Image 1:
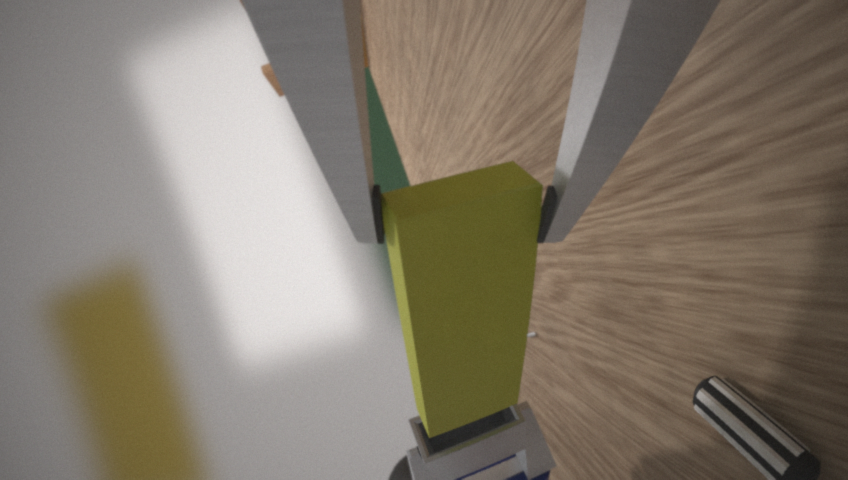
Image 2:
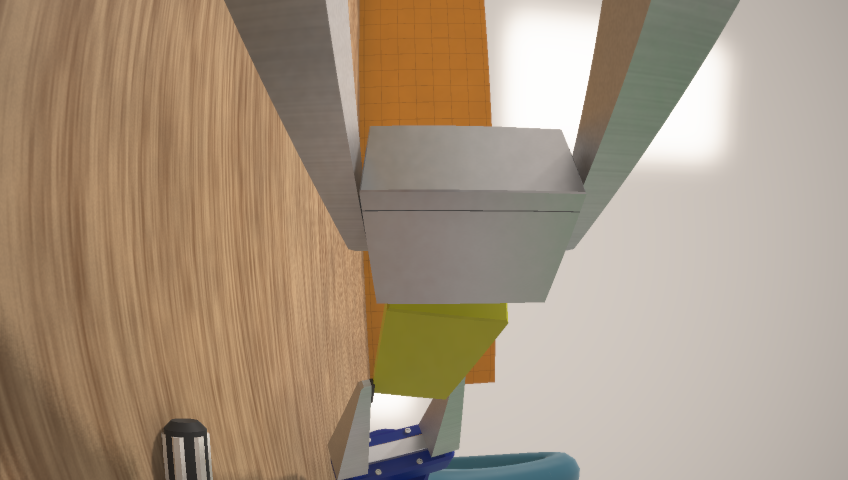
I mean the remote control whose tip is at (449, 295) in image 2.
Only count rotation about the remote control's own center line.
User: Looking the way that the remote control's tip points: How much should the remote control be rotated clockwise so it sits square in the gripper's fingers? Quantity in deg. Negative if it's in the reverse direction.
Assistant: 20.0

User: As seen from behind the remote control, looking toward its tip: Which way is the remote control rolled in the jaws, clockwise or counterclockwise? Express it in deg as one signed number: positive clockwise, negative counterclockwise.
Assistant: -20.0

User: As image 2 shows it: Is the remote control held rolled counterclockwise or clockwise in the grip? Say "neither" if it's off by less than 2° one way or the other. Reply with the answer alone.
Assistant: Clockwise

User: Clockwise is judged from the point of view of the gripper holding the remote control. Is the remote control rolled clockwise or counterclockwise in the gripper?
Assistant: Counterclockwise
